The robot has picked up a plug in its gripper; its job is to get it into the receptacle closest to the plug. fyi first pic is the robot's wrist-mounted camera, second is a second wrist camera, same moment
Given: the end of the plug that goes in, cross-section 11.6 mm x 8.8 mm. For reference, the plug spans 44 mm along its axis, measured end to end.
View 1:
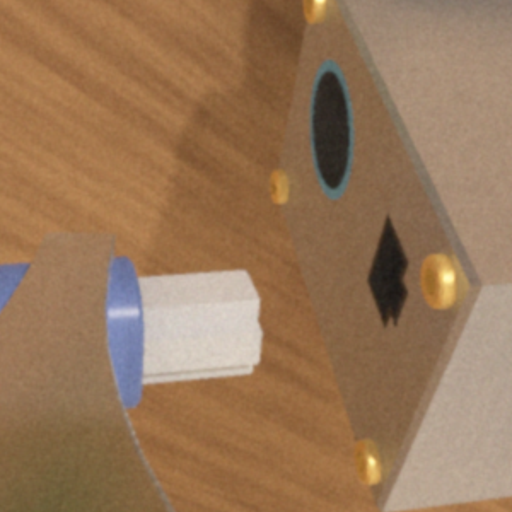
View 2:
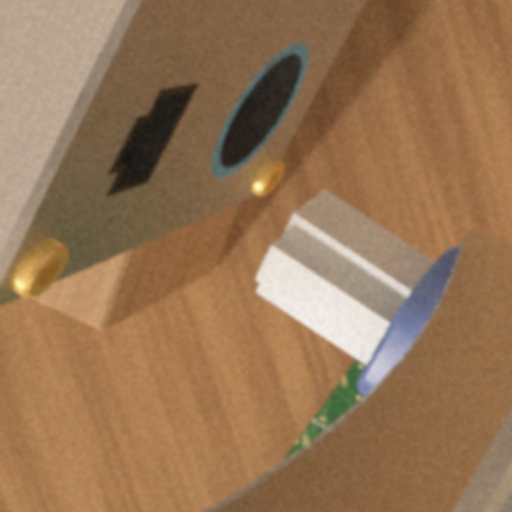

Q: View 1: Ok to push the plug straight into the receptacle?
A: Not yet. Swing the plug's rear end 2° to the far side, pivoting on its tip. Roll it 16° clockwise, as seen from its rear end. Move the plug 5.1 mm toward the top of the picture and 3.3 mm to the far side. Then slide it straight in.
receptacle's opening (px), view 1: (386, 272)
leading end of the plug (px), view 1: (249, 321)
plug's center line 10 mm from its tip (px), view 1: (173, 328)
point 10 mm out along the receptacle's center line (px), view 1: (316, 277)
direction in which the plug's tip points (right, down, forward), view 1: [0.97, -0.05, 0.24]
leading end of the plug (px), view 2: (289, 239)
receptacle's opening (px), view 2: (153, 138)
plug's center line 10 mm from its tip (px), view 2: (366, 290)
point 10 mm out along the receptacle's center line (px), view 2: (229, 184)
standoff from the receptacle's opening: 20.5 mm
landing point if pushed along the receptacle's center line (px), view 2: (127, 141)
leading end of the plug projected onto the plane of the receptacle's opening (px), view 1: (399, 308)
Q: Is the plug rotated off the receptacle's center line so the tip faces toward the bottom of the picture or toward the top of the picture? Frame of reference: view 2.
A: up
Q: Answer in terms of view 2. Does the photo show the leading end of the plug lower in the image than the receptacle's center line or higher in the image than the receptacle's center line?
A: lower
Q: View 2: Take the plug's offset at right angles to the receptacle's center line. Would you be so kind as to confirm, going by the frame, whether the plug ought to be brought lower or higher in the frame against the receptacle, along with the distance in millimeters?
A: Higher, 1.8 mm
